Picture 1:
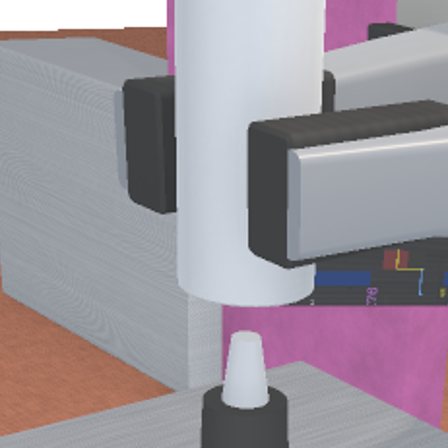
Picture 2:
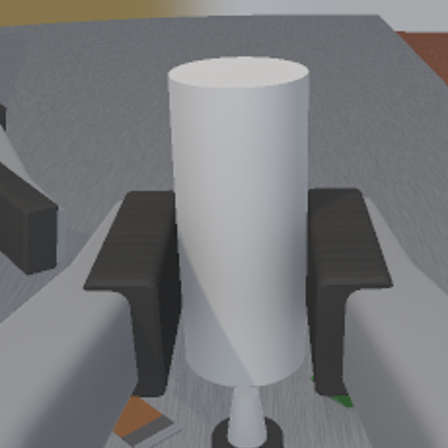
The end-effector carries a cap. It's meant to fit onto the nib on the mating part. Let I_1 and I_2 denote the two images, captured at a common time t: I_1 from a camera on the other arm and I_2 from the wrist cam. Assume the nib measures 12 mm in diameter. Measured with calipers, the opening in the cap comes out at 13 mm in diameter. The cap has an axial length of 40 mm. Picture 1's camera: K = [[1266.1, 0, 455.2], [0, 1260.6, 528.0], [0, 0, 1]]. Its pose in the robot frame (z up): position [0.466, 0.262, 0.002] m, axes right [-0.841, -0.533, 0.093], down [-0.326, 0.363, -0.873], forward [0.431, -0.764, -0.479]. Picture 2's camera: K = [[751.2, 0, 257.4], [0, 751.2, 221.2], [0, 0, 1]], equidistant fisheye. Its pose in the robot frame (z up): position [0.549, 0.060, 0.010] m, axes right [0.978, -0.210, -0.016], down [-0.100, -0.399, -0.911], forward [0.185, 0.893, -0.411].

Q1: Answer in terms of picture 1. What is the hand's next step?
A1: It's lined up and straight, so guide it straight on.
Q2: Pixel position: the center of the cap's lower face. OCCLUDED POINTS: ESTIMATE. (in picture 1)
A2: [246, 285]
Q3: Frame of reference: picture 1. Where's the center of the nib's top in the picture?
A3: [246, 336]
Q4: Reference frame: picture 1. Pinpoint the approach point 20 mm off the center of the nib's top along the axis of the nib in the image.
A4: [248, 176]
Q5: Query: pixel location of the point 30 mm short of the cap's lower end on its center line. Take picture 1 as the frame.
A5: [249, 27]
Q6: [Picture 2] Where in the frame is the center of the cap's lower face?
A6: [245, 353]
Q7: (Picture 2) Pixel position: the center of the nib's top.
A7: [245, 391]
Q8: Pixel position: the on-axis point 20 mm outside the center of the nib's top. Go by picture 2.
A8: [242, 268]
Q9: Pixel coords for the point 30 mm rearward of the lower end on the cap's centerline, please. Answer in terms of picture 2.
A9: [240, 148]
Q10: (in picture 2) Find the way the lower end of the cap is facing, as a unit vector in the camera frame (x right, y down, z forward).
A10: [0.02, 0.91, 0.41]
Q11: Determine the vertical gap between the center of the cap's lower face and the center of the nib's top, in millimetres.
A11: 6.6 mm
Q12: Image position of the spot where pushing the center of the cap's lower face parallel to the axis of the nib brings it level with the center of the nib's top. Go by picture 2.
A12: [246, 391]
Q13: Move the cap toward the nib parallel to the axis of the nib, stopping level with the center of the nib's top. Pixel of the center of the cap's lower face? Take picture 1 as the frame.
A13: [245, 335]
